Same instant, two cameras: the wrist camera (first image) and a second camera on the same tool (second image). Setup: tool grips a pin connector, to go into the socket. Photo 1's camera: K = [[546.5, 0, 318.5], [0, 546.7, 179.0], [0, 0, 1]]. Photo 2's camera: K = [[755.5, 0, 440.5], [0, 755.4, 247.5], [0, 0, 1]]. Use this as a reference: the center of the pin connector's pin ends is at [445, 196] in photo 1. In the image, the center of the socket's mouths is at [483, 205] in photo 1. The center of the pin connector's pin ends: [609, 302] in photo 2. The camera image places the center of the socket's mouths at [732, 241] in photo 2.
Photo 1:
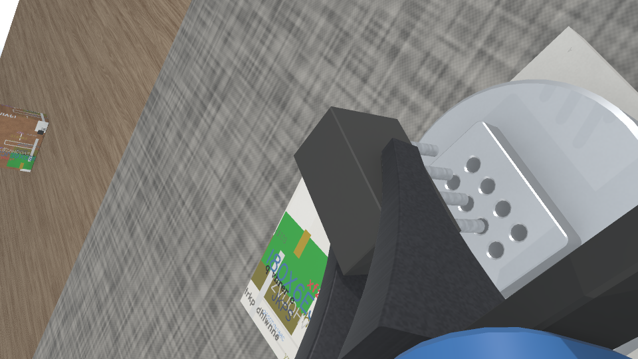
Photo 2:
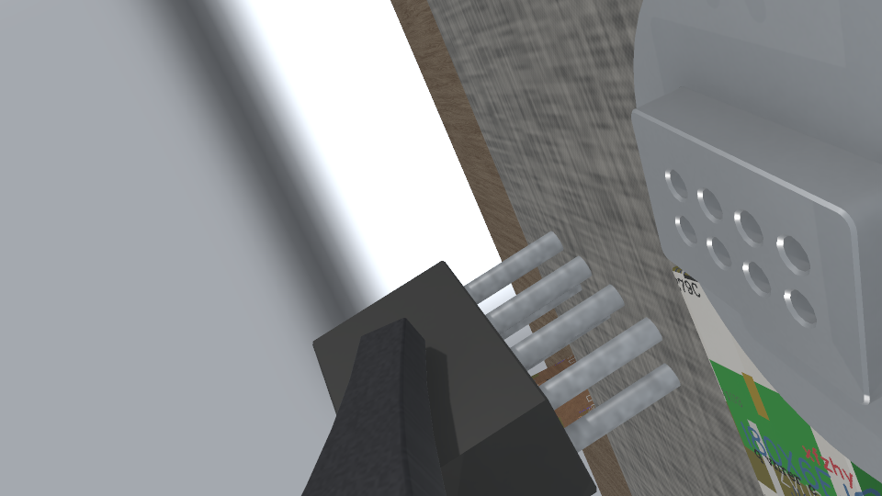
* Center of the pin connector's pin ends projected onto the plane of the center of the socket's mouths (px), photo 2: [732, 240]

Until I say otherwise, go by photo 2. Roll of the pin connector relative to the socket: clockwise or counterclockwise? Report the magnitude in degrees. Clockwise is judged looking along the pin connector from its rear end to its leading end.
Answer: Clockwise, 2°

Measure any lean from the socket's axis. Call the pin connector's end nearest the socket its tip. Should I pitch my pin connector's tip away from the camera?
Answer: Yes.

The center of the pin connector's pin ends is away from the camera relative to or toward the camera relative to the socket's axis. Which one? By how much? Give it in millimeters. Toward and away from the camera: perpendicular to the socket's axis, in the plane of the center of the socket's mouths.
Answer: Away, 0.1 mm
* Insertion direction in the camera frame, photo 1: [0.73, 0.16, 0.67]

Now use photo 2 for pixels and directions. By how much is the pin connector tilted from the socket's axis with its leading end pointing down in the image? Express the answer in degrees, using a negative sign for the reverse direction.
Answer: -6

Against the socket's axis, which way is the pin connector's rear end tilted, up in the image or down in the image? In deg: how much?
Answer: Down, 6°
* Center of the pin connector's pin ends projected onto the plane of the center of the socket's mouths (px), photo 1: [483, 205]
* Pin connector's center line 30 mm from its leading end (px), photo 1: [358, 190]
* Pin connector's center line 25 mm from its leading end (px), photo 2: [446, 406]
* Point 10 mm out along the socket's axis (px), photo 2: [667, 274]

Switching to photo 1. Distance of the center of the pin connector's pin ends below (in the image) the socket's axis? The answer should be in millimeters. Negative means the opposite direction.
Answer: -0.2
